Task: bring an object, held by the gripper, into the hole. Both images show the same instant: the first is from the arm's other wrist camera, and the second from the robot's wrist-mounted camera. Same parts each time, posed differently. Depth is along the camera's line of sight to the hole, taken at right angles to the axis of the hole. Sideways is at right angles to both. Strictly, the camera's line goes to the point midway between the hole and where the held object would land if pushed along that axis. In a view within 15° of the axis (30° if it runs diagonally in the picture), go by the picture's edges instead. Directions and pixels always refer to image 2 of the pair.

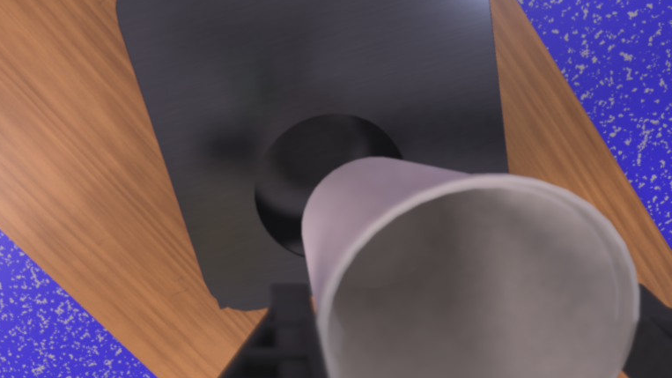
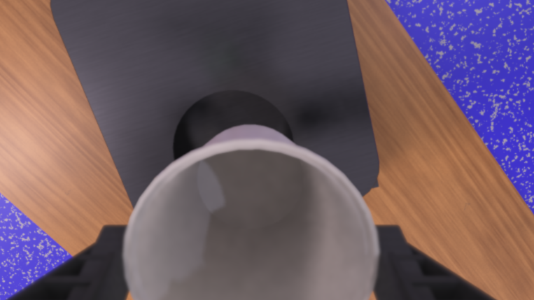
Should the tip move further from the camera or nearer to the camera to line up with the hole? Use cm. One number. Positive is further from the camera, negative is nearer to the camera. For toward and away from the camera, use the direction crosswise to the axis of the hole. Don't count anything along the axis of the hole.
-0.3
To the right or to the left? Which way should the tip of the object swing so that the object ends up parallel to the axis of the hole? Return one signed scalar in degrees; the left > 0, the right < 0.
0
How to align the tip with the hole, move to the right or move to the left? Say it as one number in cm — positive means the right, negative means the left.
-0.8
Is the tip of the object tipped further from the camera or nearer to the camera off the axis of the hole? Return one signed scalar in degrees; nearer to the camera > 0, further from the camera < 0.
-3
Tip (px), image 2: [250, 179]
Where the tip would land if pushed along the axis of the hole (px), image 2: [250, 158]
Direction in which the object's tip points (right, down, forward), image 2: [-0.01, -0.26, 0.97]

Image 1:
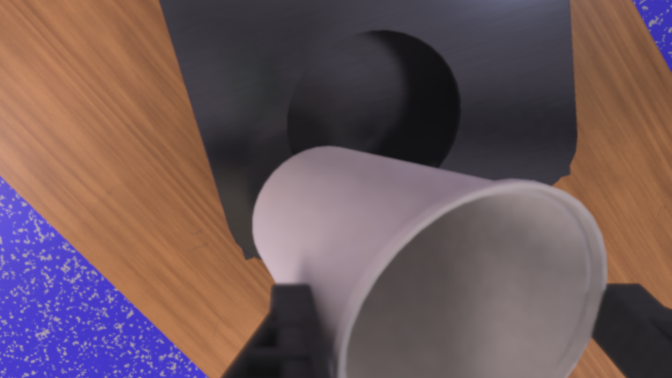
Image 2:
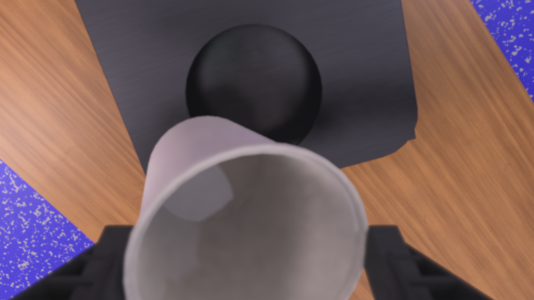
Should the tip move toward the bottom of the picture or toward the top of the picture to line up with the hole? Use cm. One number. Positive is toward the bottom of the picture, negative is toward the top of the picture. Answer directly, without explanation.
-2.6
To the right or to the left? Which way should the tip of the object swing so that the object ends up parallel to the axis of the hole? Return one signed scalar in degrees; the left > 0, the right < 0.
-17
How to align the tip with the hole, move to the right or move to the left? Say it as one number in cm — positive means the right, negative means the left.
1.8
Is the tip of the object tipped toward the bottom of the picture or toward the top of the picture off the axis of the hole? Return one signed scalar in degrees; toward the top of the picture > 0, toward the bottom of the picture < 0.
0
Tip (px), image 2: [206, 171]
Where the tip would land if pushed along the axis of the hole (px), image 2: [210, 158]
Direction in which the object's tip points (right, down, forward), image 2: [-0.29, -0.32, 0.90]

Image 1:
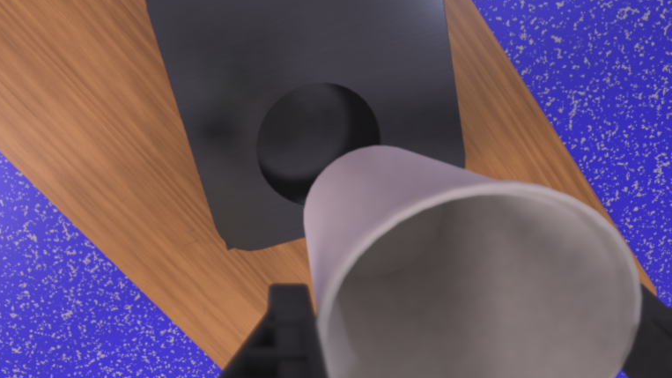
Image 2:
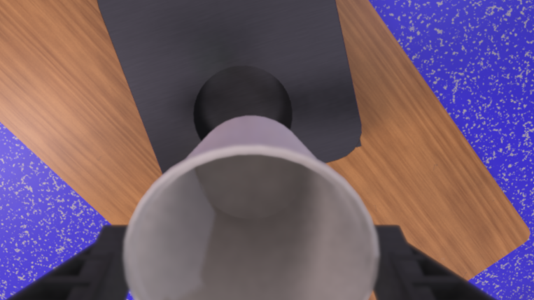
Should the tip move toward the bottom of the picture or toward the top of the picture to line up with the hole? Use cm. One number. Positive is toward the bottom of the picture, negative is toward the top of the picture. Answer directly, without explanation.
-0.7
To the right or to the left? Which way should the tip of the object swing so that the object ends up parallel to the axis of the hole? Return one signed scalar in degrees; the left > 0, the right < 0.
2
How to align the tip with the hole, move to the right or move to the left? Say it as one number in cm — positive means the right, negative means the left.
-0.2
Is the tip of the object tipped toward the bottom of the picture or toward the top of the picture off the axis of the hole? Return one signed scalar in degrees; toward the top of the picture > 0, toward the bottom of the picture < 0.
1
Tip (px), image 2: [251, 170]
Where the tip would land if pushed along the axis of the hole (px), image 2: [247, 129]
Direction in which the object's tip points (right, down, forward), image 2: [0.00, -0.32, 0.95]

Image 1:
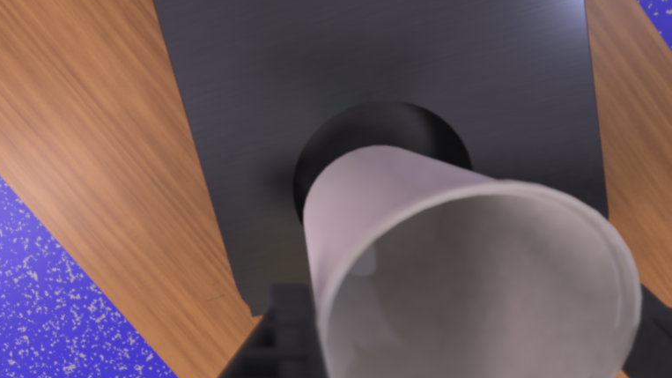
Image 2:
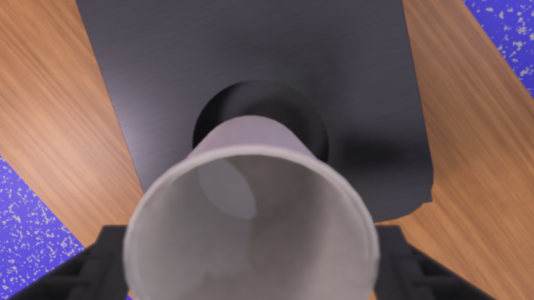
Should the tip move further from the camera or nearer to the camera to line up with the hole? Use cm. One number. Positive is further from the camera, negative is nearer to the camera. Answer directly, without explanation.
-0.7
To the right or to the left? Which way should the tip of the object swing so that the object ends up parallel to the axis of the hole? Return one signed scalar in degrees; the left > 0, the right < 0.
-10
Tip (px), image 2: [251, 170]
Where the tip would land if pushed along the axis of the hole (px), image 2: [253, 166]
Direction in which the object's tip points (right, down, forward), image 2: [0.00, -0.32, 0.95]

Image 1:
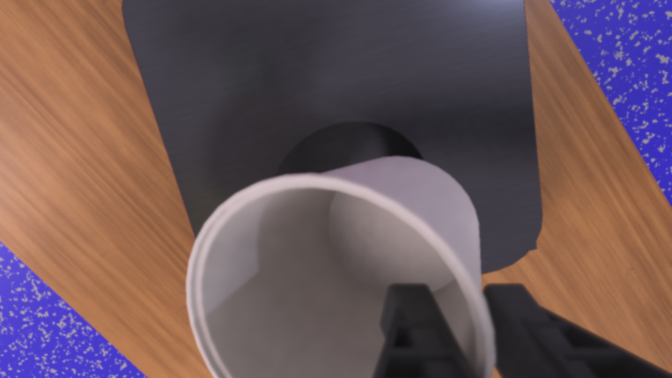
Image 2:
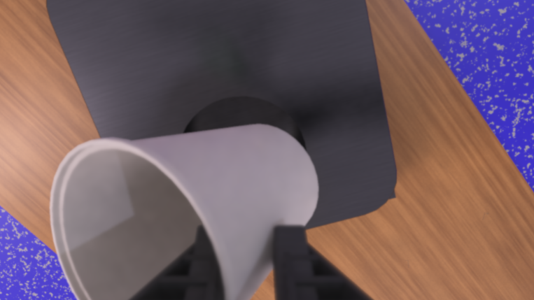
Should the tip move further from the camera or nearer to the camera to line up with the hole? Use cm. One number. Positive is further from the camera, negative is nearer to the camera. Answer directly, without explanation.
-0.1
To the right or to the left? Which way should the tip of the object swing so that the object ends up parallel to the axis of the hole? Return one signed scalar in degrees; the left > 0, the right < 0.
32
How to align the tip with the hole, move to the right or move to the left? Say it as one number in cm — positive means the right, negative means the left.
-0.8
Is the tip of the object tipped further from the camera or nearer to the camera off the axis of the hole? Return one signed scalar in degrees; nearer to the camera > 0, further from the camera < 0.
-2
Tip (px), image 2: [263, 181]
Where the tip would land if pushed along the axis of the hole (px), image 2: [262, 162]
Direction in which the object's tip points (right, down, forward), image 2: [0.52, -0.25, 0.81]

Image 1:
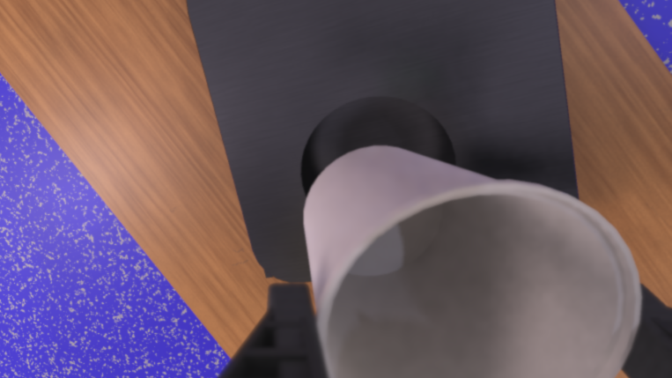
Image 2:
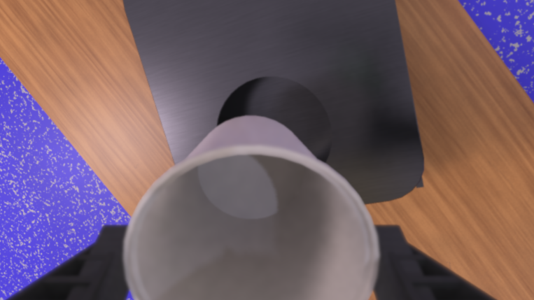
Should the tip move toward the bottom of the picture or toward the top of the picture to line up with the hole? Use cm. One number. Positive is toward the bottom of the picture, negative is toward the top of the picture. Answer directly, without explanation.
-0.5
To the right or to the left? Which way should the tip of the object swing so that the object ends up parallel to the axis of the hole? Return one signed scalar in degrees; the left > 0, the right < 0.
-16
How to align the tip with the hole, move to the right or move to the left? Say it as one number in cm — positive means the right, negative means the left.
0.0
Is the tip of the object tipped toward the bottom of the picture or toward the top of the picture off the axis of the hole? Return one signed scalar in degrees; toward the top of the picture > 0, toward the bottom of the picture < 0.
2
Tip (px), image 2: [251, 170]
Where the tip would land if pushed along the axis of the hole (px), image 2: [271, 148]
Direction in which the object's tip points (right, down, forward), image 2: [0.00, -0.32, 0.95]
